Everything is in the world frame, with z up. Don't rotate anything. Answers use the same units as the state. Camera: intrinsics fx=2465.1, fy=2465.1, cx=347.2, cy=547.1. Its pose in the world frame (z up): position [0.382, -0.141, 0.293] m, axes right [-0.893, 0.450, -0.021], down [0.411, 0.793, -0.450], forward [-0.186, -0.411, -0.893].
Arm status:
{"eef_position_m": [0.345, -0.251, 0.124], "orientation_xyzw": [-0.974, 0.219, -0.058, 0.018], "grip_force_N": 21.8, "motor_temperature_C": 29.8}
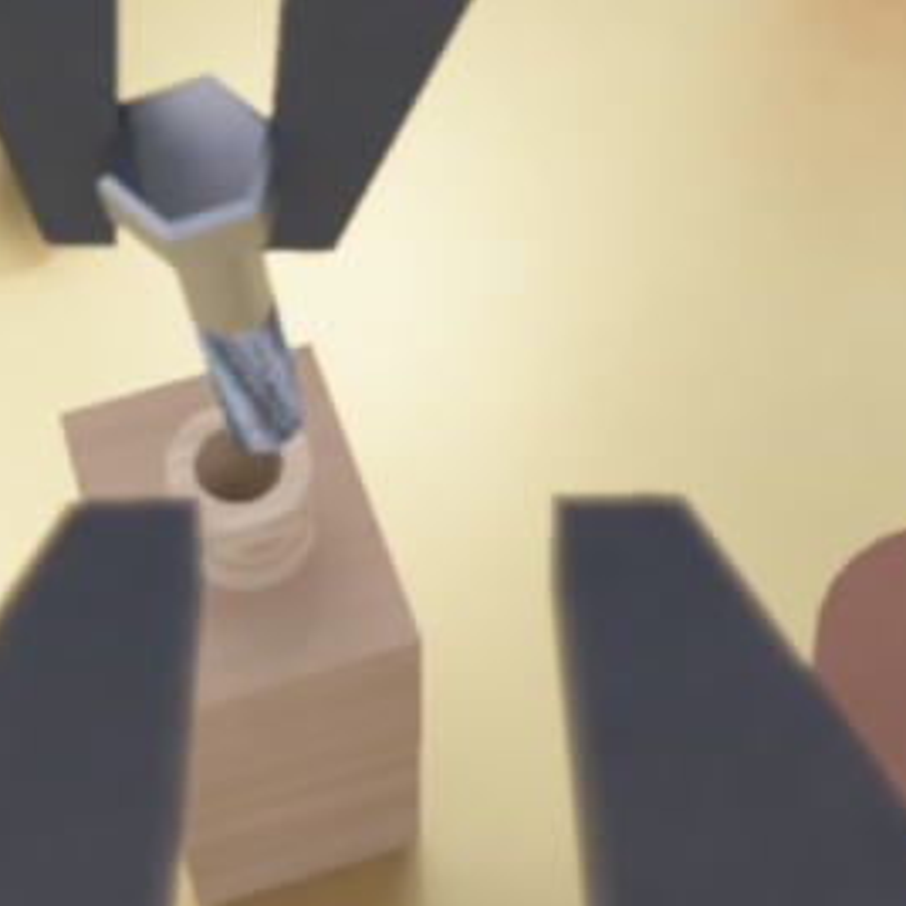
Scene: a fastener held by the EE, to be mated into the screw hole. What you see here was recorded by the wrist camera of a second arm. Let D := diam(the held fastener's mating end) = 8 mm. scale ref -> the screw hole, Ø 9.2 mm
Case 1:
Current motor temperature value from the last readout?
29.8 C

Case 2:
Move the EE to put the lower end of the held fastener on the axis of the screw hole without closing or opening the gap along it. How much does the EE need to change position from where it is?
[0.002, -0.002, 0.000]
